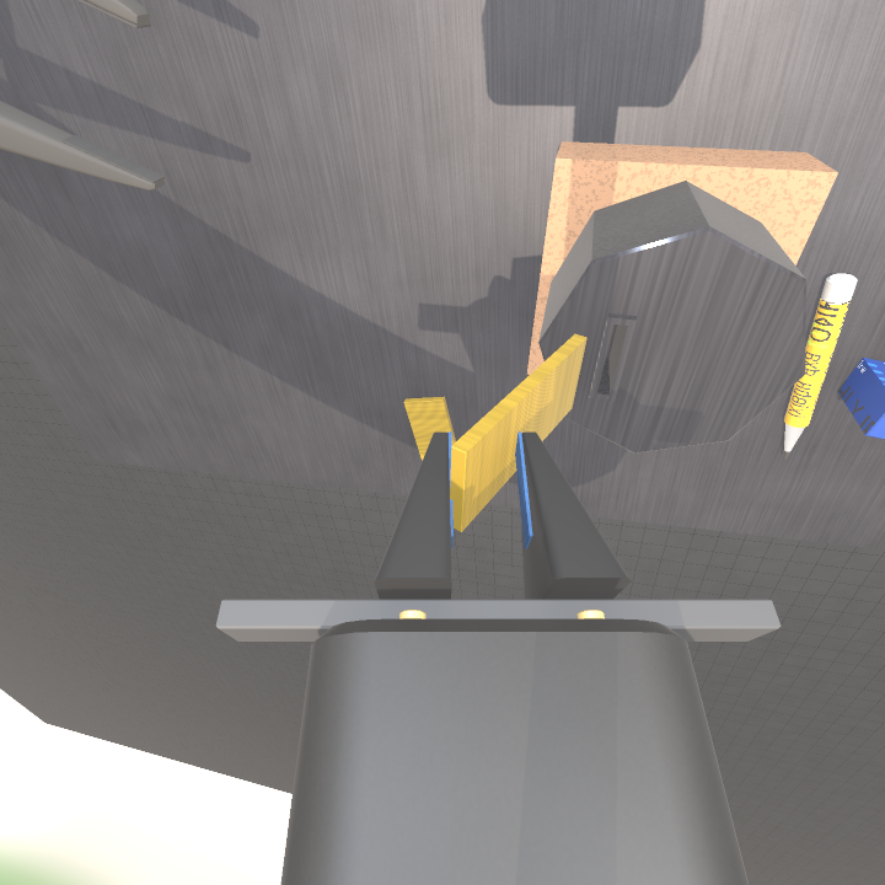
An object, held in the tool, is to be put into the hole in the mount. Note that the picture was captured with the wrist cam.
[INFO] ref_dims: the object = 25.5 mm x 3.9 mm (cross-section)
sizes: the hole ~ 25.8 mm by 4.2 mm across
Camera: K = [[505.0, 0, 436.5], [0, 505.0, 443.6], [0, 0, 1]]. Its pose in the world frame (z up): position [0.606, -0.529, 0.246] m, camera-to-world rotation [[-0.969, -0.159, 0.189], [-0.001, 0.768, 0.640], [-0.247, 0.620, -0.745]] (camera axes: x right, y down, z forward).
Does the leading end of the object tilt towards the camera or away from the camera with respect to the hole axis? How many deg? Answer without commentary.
Away, 4 degrees
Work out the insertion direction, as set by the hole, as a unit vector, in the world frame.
[0.00, 0.00, -1.00]
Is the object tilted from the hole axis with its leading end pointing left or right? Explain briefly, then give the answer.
Leading end at (573,372)
50 mm back along its center line: (492,455)
If it were straight, that would be at (564,479)
The difference has a component of 73.1 px left
At about 4.11 px/mm, that's 73.1 / 4.11 = 17.8 mm
Its rear end leans asin(17.8 / 50) = 21° that way, so its leading end points right
=> Right
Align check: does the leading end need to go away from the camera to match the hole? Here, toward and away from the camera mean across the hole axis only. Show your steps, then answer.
Leading end at (573,372), hole at (611,361)
Gap along the axis ≈ 10.8 mm
Pushed straight in, it lands at (575,355)
Its miss has a component of 6.4 px towards the camera
Scale that way ≈ 2.7 px/mm
Offset = 6.4 / 2.7 = 2.4 mm
=> Yes
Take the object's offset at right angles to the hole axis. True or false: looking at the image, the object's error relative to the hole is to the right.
False
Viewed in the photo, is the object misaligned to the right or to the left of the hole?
Left
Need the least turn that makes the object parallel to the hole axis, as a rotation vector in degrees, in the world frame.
[-1, -21, 0]
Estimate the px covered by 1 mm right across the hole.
3.2
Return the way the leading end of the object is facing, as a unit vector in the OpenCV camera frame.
[0.58, -0.51, 0.63]
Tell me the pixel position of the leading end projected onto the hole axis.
(612,378)
